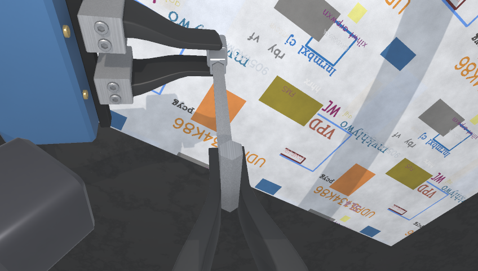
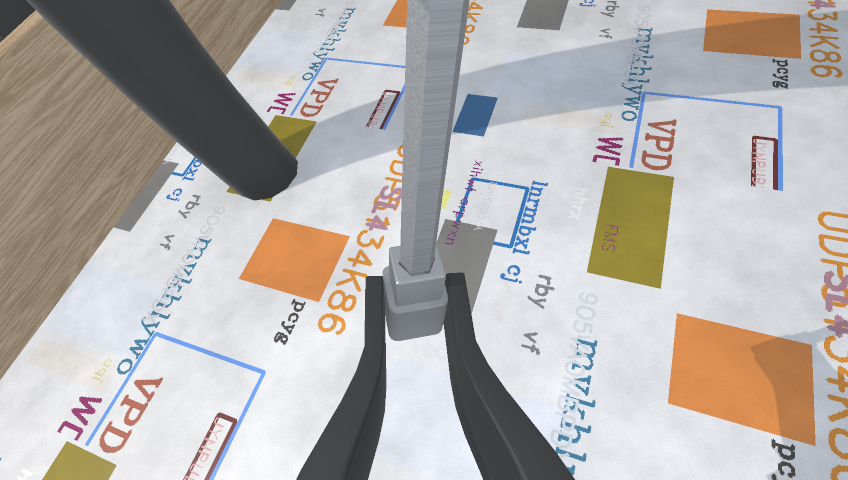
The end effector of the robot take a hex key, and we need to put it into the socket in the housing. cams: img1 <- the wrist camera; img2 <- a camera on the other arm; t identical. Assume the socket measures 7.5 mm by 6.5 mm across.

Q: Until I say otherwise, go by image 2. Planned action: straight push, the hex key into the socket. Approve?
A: Yes. It's lined up and straight, so guide it straight in.
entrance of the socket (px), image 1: x=217, y=67
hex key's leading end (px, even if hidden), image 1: x=218, y=67
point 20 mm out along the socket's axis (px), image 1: x=220, y=90
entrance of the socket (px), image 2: x=417, y=260
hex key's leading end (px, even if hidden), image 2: x=417, y=260
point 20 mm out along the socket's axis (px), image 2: x=422, y=194
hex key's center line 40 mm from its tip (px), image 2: x=431, y=89
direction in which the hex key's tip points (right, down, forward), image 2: [-0.06, 0.58, 0.81]
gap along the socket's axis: 0.2 mm
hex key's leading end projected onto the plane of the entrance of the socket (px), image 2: x=417, y=260
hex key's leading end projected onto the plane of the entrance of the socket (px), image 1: x=217, y=67
